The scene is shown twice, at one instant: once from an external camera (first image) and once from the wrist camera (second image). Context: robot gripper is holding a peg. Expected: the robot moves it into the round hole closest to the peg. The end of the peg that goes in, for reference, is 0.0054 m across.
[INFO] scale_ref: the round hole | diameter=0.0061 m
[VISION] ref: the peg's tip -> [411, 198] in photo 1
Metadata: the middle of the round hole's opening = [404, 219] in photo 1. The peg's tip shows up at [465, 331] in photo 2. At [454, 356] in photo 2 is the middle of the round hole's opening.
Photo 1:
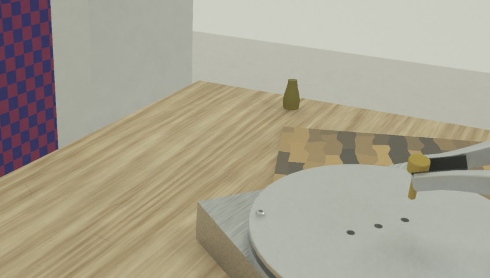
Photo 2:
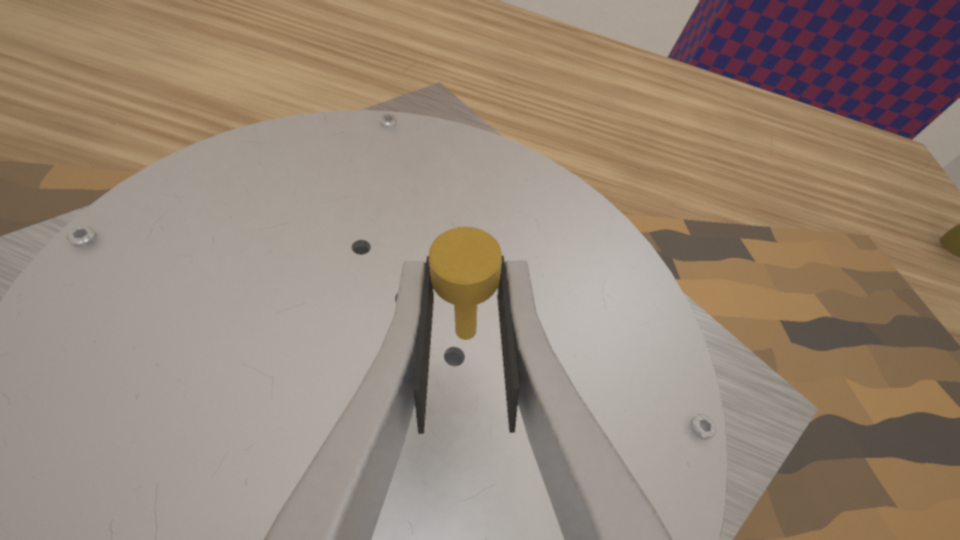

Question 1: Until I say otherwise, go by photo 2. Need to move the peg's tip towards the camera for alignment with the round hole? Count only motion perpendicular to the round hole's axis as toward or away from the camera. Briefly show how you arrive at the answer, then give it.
Photo 2: tip at [465, 331], round hole at [454, 356]
Photo 1: tip at [411, 198], round hole at [404, 219]
Let g be the gap along the axis, d the offset away from photo 2's camera, and s the offset to the right in photo 2
s ≈ 1.0 mm
In photo 2 it looks 6.7 mm out along the axis: 0.44 g + 0.9 d - 0.01 s = 6.7
In photo 1 it looks 15.7 mm out along the axis: 0.87 g + 0.09 d + 0.48 s = 15.7
Solving: g = 17.6 mm, d = -1.2 mm
So: No
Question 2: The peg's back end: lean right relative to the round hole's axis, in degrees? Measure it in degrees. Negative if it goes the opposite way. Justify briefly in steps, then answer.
Tip at [465, 331]
30 mm back along its center line: [465, 260]
If it were straight, that would be at [488, 262]
The difference has a component of 22.6 px left
At about 4.93 px/mm, that's 22.6 / 4.93 = 4.6 mm
Its back end leans asin(4.6 / 30) = 9° that way, so its tip points right
So: -9
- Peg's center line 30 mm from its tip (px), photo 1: [418, 162]
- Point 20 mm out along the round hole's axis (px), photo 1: [410, 195]
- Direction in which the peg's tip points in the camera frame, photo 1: [-0.04, 0.83, 0.55]
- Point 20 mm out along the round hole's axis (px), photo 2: [464, 322]
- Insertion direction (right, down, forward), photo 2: [-0.16, 0.58, 0.80]
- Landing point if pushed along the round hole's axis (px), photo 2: [456, 361]
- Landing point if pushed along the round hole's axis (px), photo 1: [406, 219]
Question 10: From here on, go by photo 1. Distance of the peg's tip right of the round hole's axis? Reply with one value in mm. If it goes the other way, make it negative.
1.3
